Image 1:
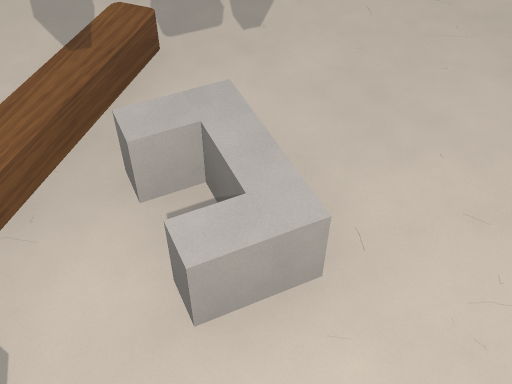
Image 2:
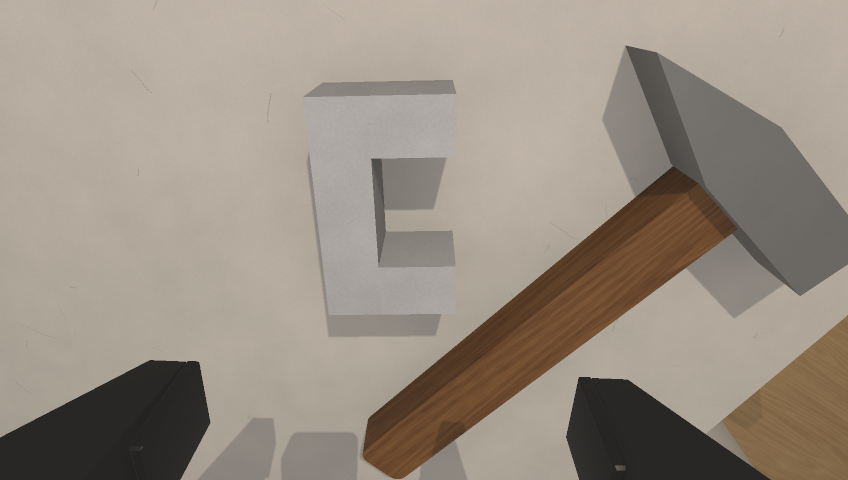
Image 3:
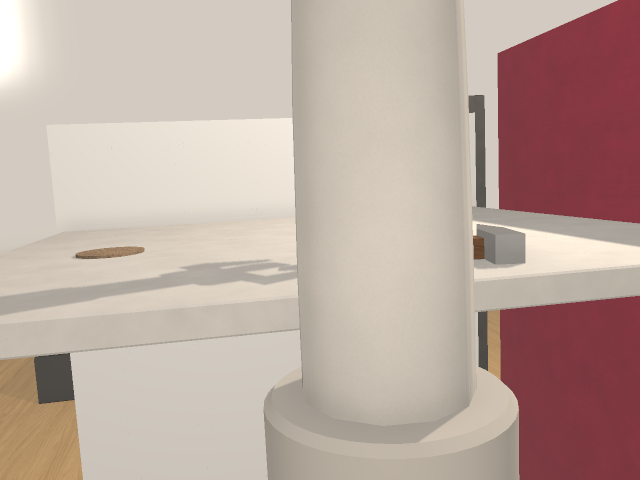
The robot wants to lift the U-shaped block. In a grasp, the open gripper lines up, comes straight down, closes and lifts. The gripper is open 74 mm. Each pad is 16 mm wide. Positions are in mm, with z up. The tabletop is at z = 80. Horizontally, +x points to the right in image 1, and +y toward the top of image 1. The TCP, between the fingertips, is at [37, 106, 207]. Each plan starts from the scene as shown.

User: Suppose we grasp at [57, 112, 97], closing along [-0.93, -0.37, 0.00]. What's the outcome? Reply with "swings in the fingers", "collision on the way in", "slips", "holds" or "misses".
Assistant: holds

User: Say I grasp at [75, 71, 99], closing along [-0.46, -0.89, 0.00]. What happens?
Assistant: It slips out as the fingers close.

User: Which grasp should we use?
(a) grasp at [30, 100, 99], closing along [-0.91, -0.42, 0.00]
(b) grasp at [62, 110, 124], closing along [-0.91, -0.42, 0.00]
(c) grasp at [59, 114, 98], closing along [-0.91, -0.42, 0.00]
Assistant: (c)

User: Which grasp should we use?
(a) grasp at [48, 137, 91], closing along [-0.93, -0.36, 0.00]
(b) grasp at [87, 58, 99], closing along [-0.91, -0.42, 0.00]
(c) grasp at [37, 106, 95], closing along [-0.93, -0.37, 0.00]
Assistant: (c)
